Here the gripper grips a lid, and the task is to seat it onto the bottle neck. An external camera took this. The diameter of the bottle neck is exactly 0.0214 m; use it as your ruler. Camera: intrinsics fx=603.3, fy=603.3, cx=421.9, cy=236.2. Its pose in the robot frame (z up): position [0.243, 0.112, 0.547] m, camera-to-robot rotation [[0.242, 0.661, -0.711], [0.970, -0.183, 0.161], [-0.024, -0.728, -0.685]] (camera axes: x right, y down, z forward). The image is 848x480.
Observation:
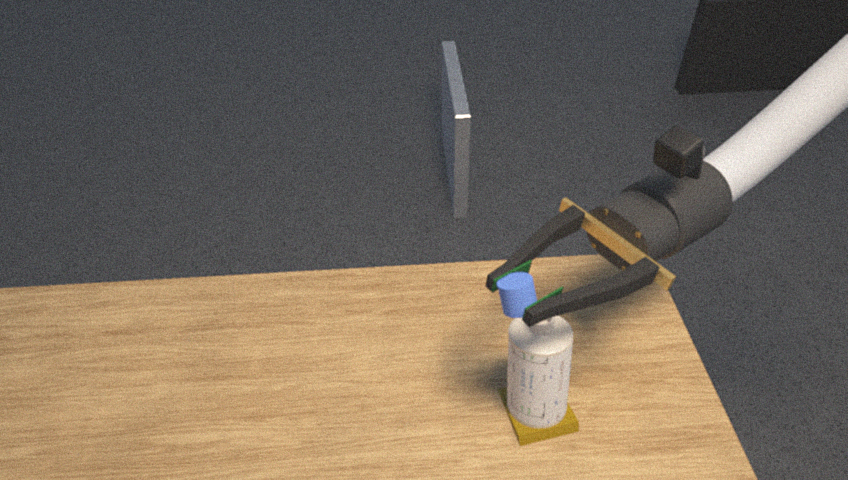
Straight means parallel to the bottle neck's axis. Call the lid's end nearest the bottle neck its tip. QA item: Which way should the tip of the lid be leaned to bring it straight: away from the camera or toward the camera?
The tip should be leaned 10° away from the camera.
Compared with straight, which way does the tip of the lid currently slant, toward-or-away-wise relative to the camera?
Toward the camera
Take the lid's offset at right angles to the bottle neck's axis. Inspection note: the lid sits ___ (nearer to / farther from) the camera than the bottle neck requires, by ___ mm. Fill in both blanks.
Nearer to, 33.3 mm
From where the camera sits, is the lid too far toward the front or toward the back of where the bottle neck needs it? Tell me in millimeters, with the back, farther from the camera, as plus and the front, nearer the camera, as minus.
-33.3 mm
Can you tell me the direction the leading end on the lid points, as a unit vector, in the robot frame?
[0.40, 0.12, -0.91]
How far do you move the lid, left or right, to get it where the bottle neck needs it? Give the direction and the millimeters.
16.4 mm right
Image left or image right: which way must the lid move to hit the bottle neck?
Image right
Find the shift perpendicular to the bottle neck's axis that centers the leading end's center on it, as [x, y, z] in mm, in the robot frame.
[-23.5, 28.4, -4.3]
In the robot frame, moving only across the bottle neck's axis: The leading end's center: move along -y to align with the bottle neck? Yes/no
No
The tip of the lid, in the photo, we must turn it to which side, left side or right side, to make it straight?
left
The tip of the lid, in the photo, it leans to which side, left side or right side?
right
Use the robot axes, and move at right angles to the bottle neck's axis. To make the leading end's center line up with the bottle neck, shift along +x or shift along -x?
-x
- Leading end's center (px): x=520, y=309
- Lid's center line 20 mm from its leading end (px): x=515, y=285
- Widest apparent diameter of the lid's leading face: 35 px
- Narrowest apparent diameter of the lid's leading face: 17 px
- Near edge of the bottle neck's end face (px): x=541, y=325
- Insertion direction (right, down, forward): [0.07, 0.84, 0.55]
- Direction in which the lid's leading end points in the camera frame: [0.23, 0.91, 0.35]
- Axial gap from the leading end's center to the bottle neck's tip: 3.51 cm
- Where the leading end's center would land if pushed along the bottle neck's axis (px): x=519, y=343
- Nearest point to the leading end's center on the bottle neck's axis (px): x=543, y=283
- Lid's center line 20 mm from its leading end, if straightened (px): x=521, y=288
